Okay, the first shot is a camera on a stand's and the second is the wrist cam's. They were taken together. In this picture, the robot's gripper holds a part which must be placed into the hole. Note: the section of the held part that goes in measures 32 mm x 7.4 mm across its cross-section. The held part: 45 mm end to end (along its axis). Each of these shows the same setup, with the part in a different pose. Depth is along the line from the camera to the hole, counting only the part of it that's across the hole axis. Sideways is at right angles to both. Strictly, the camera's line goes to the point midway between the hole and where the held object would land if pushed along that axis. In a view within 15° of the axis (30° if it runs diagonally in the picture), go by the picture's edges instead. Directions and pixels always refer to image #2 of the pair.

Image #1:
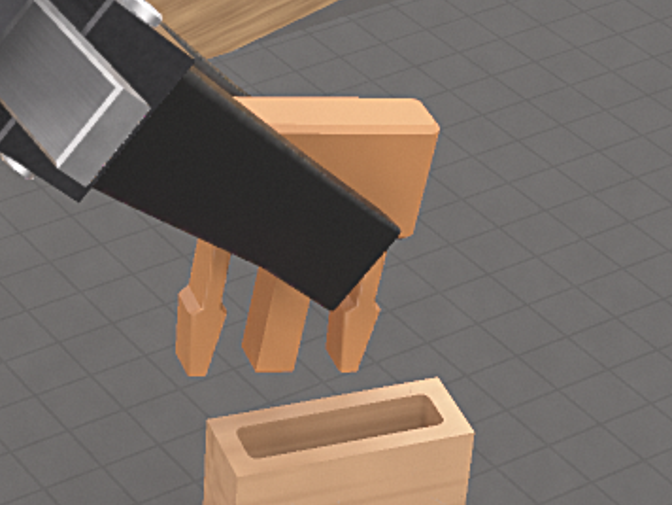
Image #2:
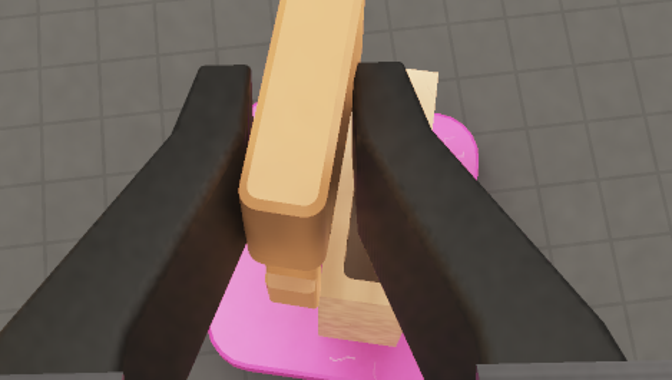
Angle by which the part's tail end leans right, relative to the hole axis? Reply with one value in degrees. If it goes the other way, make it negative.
0

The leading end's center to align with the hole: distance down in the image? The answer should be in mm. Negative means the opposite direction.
-7.6

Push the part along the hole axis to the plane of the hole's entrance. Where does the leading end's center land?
(310, 226)

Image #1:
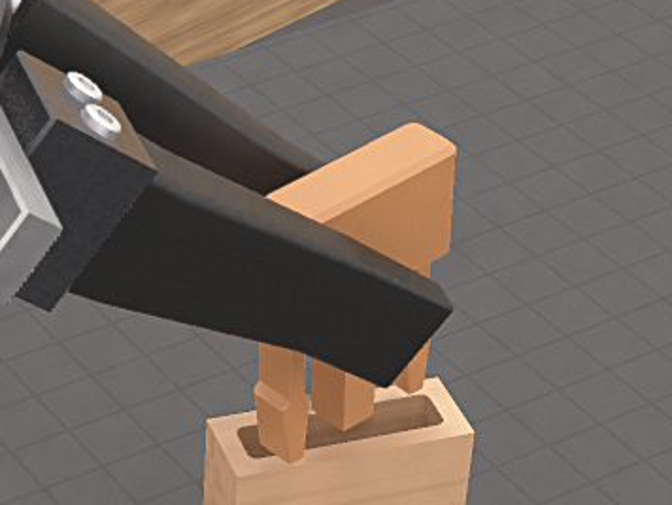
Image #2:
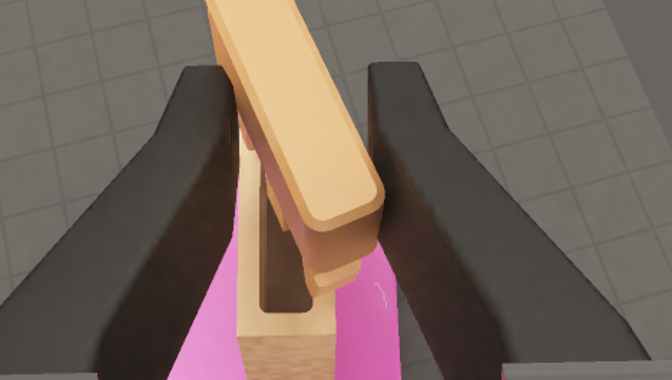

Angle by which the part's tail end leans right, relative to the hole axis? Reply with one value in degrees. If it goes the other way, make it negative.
0

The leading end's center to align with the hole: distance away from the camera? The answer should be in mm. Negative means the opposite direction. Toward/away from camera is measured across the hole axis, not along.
0.8

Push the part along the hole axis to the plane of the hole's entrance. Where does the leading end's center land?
(297, 214)

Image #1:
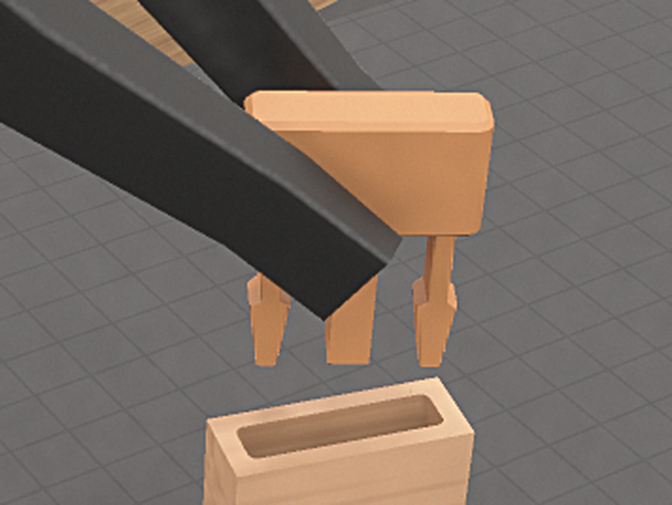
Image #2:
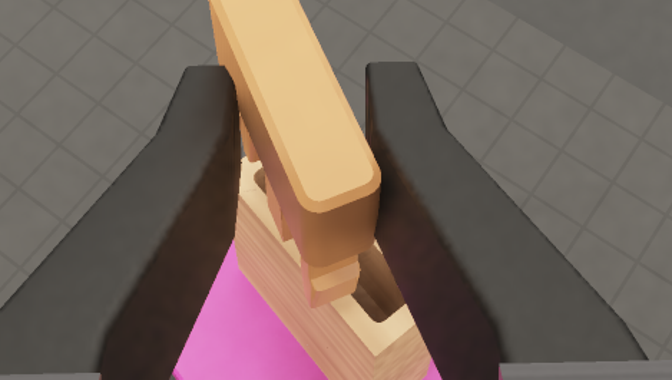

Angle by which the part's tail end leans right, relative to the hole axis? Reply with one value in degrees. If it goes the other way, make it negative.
0

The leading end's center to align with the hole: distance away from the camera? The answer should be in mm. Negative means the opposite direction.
1.3

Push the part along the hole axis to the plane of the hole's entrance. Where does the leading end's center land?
(299, 241)

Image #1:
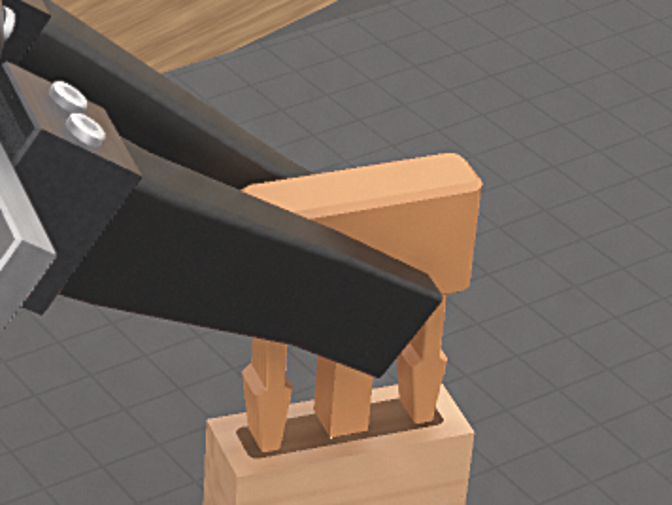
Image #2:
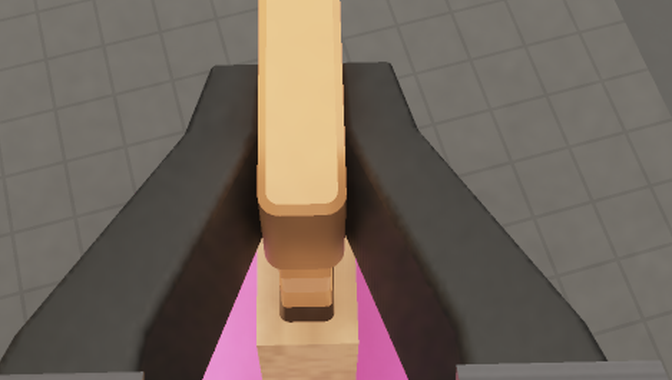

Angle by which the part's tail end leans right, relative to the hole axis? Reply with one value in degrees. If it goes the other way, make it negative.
0

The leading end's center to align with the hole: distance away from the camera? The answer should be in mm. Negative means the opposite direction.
0.0

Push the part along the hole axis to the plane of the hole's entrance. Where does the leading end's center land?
(305, 217)

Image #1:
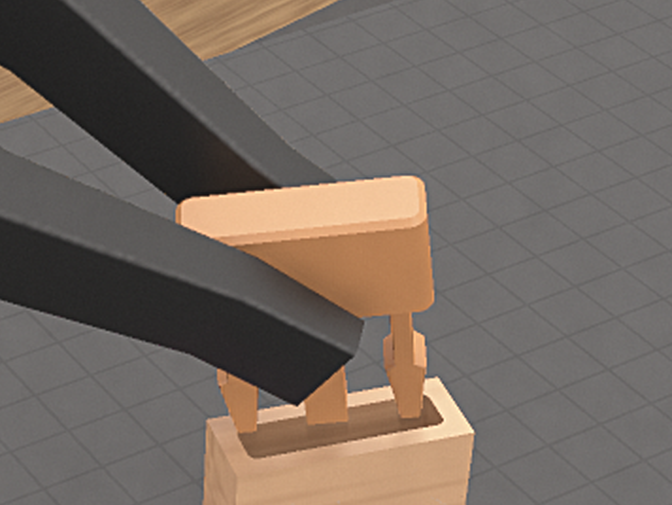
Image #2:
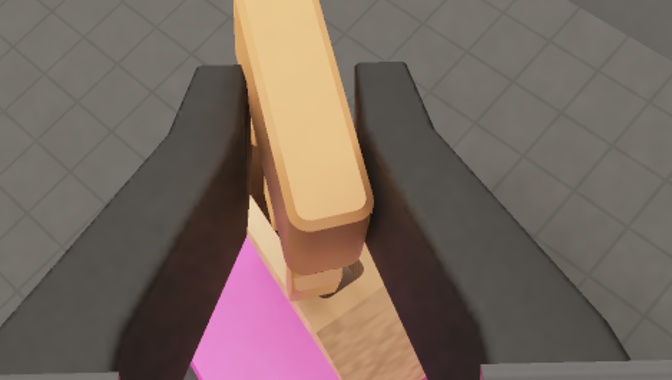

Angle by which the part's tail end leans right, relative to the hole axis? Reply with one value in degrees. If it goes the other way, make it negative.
10

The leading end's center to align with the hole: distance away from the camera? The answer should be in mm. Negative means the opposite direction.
2.4

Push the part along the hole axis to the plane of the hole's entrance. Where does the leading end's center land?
(297, 219)
